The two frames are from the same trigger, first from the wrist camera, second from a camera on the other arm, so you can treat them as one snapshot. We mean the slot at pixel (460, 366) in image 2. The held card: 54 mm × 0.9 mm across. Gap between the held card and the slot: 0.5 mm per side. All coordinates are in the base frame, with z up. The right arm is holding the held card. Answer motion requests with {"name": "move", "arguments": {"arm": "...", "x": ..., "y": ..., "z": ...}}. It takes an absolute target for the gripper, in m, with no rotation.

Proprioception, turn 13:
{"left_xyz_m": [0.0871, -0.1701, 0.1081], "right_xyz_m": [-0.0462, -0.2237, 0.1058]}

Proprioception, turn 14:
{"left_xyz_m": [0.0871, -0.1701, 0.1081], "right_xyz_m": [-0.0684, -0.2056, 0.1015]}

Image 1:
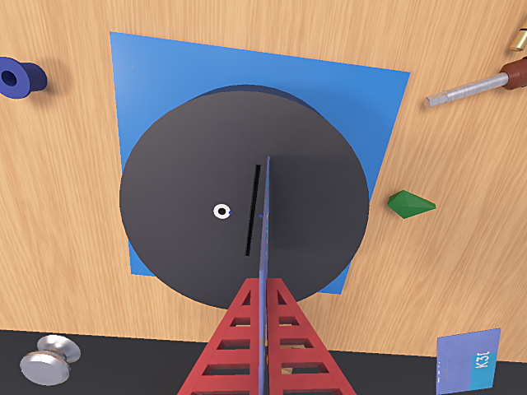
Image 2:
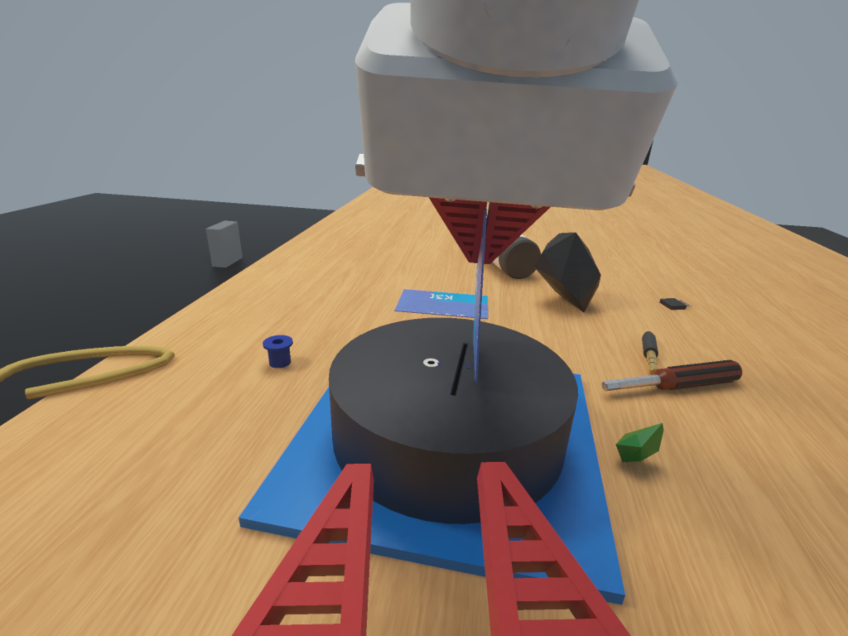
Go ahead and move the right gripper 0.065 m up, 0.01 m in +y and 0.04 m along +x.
{"name": "move", "arguments": {"arm": "right", "x": -0.0284, "y": -0.1956, "z": 0.1665}}

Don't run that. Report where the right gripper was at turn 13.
[-0.0462, -0.2237, 0.1058]
